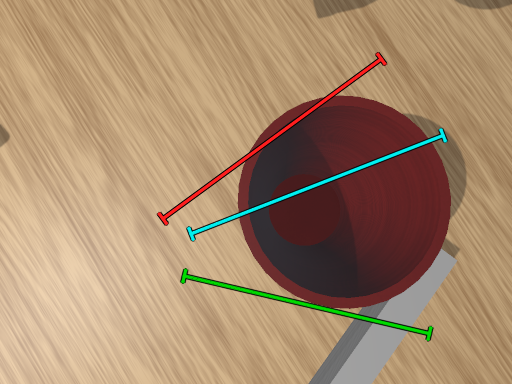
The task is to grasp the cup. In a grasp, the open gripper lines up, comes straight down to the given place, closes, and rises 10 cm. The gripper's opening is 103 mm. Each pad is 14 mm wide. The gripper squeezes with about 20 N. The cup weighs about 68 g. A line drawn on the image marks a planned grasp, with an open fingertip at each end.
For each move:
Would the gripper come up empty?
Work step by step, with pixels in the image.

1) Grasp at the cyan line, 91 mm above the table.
Open fingertips: (191, 233) and (443, 135)
Way in: clear.
The fingers overlap it by 16 mm from their tips.
Width at the pads: 69 mm
Once gripped, the pads press on it head-on.
Weight: about 68 g
Center of mass: (317, 206), 9 mm horizontally from the middle of where it's gripped
The pads can hold that.
Answer: No
